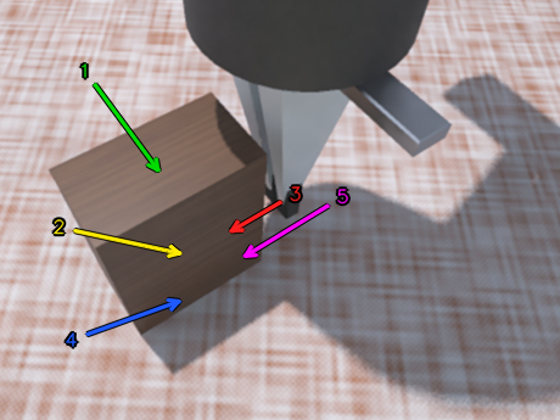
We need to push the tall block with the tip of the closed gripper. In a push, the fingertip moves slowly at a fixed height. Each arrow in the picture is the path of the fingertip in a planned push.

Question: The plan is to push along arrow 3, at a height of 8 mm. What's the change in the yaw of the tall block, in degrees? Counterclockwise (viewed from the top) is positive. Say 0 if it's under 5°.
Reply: 0
